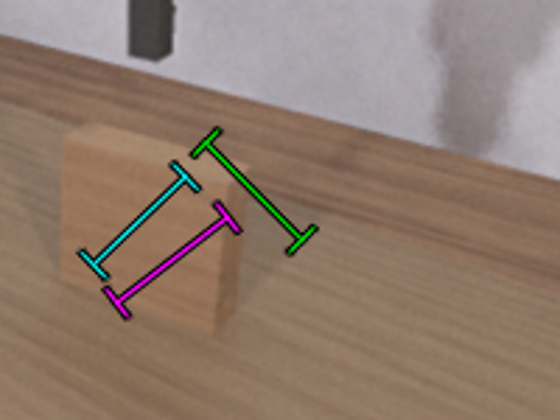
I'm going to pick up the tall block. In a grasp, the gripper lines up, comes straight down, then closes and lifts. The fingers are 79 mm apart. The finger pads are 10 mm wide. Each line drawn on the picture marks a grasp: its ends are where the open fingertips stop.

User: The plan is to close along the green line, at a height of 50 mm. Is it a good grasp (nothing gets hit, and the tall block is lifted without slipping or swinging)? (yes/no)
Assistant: no
